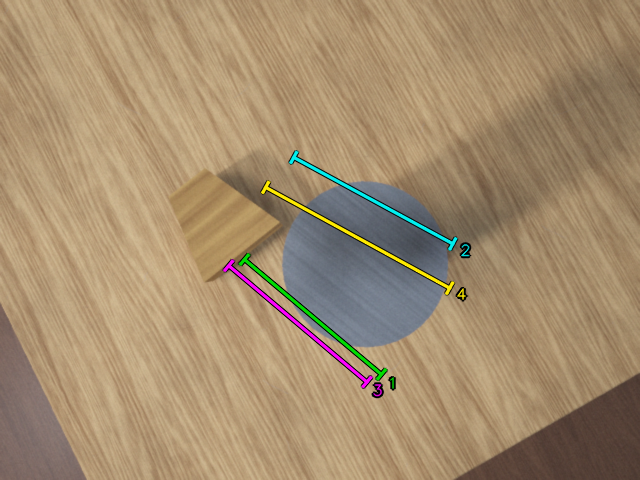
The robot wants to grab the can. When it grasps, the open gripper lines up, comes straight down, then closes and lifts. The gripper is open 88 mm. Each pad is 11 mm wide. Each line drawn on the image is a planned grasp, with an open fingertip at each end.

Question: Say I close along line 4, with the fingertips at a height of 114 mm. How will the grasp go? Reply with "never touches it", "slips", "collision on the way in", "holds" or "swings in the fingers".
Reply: holds
